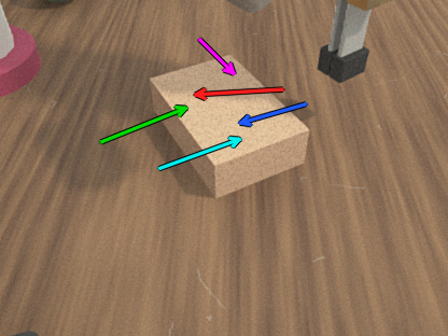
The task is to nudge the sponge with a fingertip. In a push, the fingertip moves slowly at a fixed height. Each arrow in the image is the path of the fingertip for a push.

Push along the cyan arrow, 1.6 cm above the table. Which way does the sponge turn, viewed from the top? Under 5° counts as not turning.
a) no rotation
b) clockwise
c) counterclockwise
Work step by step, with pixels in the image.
The push goes from (159, 168) to (239, 139).
In the image, it goes mostly right.
The center of mass is at (223, 119).
The push's line passes below the center of mass.
Pushing right, below the center of mass, turns it counterclockwise.
Answer: c
